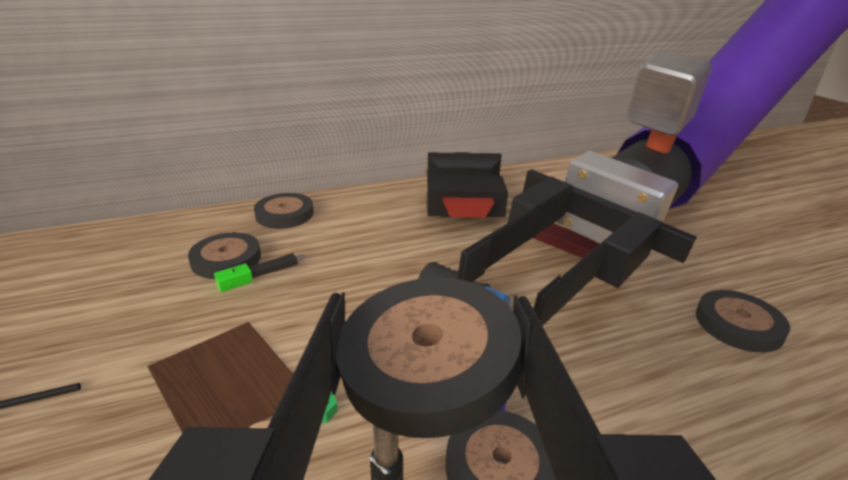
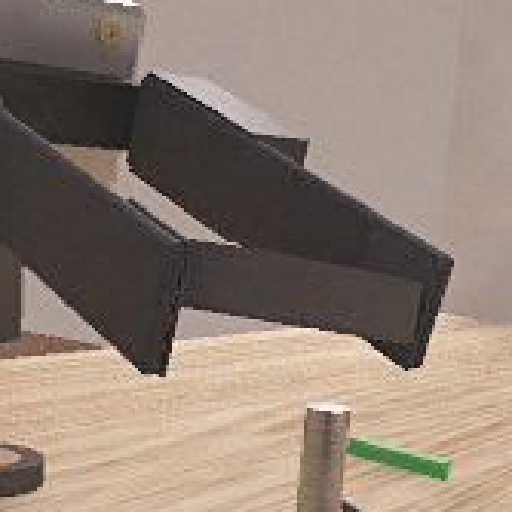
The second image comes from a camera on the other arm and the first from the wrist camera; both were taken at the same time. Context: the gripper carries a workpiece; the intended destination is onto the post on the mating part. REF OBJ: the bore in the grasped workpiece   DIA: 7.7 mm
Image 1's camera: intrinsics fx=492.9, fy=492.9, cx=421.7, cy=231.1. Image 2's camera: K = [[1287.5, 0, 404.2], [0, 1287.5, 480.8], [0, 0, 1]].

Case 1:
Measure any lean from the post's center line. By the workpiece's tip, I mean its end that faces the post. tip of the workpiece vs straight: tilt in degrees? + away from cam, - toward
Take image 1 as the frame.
+3°

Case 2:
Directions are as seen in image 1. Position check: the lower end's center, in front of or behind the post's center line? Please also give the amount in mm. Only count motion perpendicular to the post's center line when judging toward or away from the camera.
in front, 2.2 mm

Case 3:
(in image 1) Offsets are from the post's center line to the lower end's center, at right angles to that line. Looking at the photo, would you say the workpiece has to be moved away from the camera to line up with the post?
Yes

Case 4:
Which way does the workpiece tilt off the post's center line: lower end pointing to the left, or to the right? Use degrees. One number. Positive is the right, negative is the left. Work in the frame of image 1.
7

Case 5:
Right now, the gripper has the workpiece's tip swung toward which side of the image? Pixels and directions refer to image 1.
Right
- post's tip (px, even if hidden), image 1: (384, 392)
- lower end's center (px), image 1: (431, 361)
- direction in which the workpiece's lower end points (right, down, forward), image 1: [0.11, 0.84, 0.54]
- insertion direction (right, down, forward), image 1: [-0.02, 0.87, 0.50]
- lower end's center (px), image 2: (266, 320)
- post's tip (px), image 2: (328, 406)
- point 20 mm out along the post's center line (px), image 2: (339, 281)
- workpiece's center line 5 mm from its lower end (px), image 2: (271, 287)
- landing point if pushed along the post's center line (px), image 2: (259, 407)
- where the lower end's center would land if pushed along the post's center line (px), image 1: (429, 398)

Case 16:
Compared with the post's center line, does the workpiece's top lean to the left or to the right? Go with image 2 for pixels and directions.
right
